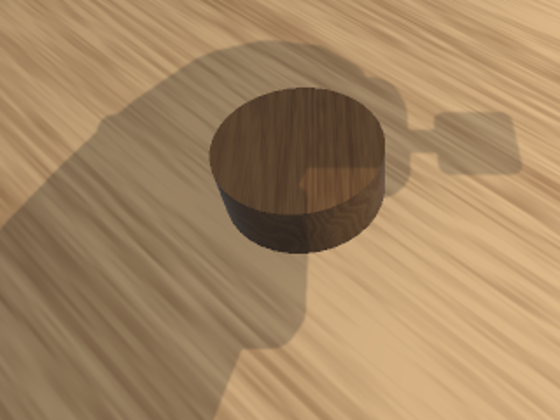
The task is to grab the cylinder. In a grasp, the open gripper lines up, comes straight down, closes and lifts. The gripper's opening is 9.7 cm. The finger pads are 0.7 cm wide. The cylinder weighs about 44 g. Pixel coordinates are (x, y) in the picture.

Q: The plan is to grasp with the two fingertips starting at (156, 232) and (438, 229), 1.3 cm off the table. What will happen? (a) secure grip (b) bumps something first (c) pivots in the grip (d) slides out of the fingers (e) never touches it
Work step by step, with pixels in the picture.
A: Way in: clear.
The fingers overlap it by 1.1 cm from their tips.
They meet a corner or a slope.
That's too steep for friction to hold.
Answer: d
